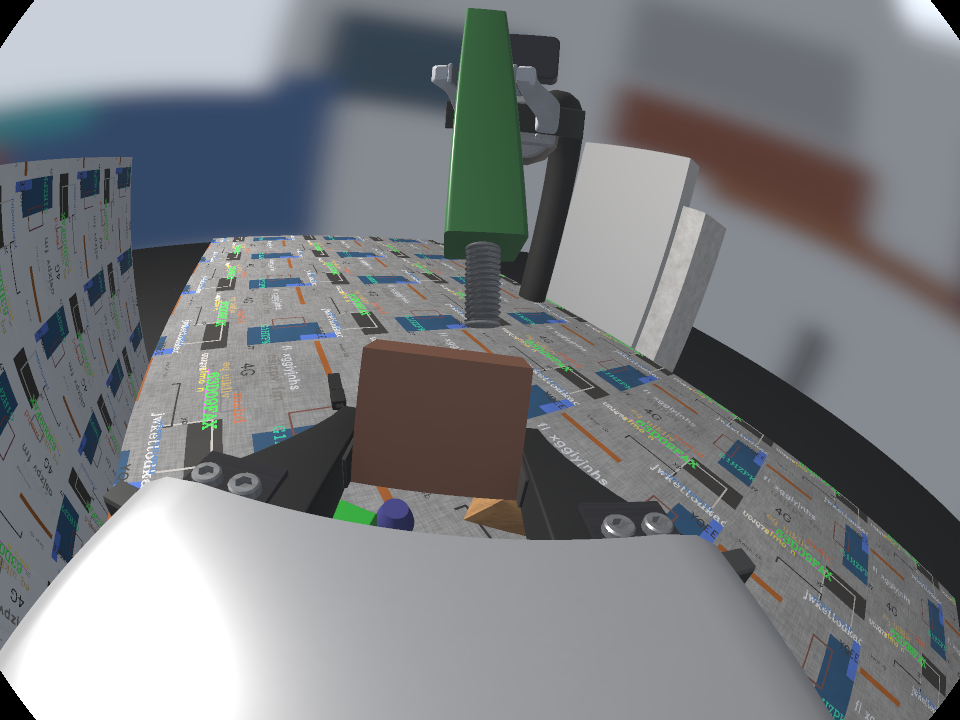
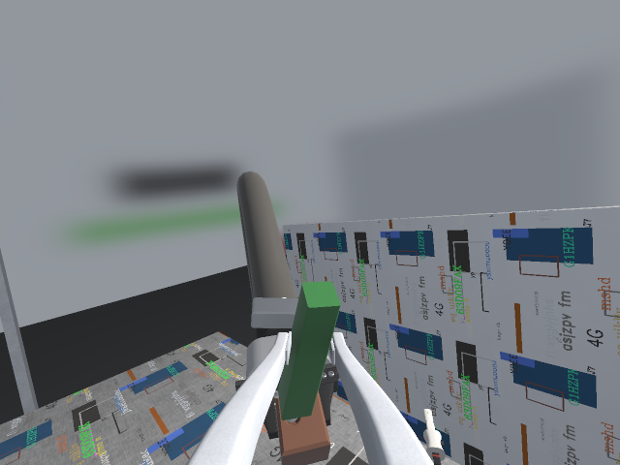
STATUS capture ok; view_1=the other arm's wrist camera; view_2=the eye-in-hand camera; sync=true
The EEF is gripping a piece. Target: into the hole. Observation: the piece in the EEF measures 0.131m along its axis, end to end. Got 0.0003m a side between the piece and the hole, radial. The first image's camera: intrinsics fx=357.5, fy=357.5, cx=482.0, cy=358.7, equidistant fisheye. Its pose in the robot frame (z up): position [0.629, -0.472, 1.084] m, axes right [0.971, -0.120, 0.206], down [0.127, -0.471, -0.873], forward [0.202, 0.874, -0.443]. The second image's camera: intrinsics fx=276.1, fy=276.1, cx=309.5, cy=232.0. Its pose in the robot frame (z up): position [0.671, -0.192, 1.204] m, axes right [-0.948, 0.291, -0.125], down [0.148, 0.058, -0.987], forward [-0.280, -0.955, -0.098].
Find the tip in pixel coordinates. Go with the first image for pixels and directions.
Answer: (482, 326)
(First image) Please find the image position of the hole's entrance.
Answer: (474, 355)
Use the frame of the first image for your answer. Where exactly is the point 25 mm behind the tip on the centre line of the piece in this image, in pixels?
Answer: (483, 238)
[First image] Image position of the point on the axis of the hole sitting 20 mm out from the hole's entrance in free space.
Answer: (483, 279)
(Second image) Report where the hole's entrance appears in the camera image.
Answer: (292, 416)
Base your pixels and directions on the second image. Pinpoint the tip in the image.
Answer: (291, 415)
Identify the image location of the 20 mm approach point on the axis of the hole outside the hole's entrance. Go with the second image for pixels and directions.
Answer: (292, 403)
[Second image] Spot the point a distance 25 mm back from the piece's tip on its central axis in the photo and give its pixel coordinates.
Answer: (295, 399)
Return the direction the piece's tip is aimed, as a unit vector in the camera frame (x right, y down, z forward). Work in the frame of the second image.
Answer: [-0.15, 0.82, 0.55]
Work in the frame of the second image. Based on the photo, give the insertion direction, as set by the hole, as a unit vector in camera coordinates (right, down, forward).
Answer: [-0.04, 0.83, 0.56]
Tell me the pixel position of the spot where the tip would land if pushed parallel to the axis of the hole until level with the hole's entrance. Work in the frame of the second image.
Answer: (291, 420)
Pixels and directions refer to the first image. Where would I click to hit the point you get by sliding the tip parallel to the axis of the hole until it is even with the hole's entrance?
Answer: (478, 356)
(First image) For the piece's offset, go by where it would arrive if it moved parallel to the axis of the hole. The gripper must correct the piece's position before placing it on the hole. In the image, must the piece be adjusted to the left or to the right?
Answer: To the left
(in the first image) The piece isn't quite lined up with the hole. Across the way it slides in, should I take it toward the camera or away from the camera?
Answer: toward
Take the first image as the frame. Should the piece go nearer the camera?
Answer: Yes
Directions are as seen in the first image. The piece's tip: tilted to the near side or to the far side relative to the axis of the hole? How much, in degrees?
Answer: 1° to the near side
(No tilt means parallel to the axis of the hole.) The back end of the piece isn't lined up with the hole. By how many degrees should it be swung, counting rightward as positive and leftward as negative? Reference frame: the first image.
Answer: +6°
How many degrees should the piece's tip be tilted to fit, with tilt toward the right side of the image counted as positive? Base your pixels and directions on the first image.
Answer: -6°
